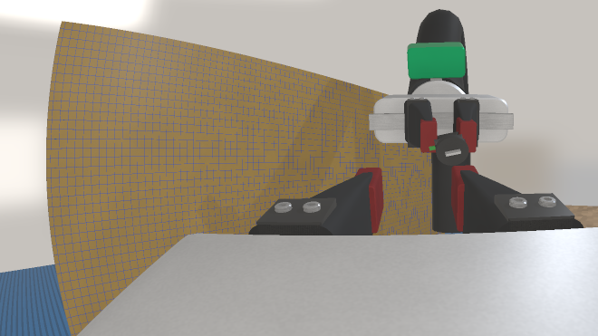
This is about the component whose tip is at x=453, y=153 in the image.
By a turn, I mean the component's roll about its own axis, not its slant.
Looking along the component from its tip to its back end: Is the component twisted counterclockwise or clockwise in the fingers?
counterclockwise
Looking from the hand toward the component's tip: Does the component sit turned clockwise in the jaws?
yes
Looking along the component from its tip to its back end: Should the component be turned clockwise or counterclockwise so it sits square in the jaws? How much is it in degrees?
11° clockwise
